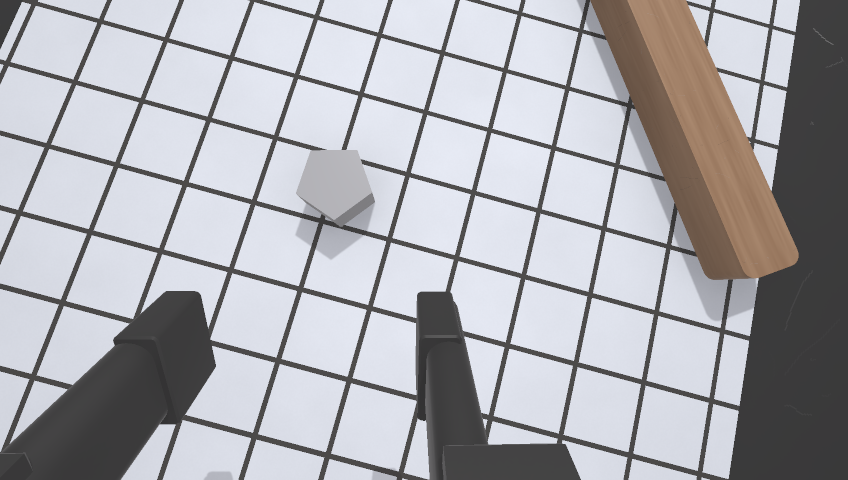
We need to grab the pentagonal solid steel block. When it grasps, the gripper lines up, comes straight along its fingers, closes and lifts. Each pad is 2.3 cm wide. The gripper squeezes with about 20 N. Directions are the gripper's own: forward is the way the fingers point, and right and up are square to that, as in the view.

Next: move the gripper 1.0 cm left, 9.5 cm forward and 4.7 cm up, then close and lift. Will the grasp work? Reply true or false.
false
